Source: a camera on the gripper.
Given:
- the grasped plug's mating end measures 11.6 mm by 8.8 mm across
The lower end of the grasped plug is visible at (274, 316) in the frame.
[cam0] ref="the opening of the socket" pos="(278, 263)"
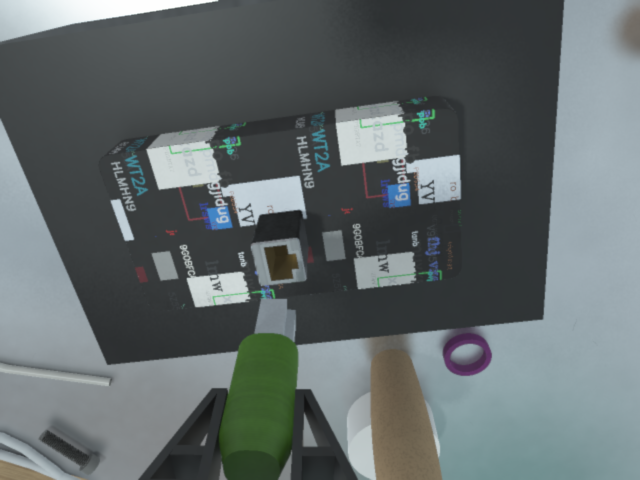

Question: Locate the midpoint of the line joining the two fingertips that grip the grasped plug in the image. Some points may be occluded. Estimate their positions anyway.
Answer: (262, 397)

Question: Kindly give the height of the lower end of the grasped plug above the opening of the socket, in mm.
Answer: 23.7

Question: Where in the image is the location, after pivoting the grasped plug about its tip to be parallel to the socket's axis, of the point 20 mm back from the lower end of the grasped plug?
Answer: (266, 369)

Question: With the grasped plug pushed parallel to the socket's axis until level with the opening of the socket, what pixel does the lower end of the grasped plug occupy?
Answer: (282, 269)

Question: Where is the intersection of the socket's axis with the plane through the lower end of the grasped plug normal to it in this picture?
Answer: (271, 310)

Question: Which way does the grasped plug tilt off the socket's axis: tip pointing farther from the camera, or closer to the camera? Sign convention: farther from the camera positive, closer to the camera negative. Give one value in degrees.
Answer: 0

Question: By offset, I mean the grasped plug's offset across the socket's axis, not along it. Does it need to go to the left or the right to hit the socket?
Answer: left

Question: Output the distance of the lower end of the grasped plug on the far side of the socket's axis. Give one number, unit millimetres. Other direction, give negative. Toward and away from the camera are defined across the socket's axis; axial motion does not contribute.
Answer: 1.9

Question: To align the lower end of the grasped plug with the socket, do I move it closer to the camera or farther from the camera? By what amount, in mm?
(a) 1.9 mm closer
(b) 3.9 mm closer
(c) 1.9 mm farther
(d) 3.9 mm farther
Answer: a

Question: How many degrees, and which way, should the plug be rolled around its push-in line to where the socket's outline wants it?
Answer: 9° counterclockwise.

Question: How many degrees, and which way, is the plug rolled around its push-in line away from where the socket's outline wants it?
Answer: 9° clockwise.
